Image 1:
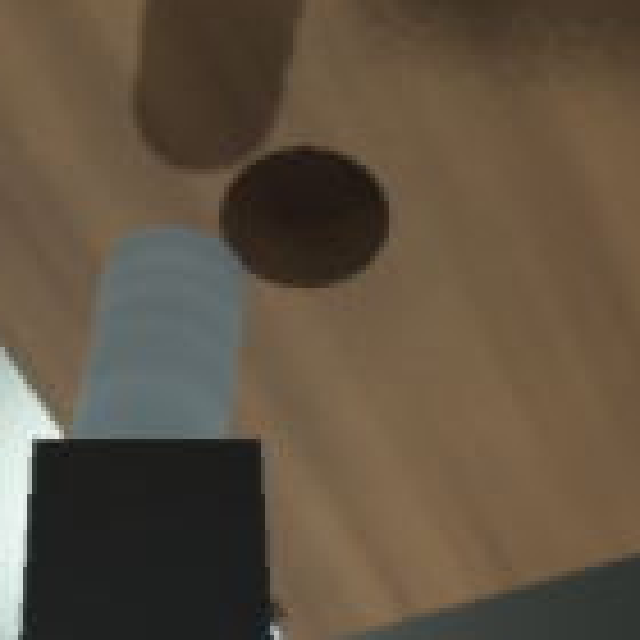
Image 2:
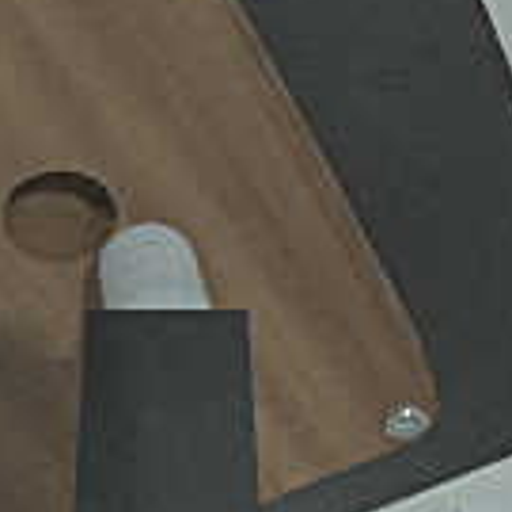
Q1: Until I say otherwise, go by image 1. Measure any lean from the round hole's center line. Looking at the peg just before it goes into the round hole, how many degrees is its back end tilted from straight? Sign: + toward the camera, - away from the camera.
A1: -10°
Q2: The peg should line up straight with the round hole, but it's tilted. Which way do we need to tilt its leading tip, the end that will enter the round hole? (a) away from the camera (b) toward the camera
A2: a
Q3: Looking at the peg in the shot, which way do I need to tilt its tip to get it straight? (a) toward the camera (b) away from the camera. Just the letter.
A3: b
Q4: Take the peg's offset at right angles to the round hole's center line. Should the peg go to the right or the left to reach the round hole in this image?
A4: The right
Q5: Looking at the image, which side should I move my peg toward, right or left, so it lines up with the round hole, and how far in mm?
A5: Right, 9.8 mm
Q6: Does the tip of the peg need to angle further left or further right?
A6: Further left
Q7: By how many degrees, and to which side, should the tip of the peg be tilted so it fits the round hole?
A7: 3° to the left
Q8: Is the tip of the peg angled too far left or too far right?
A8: Too far right
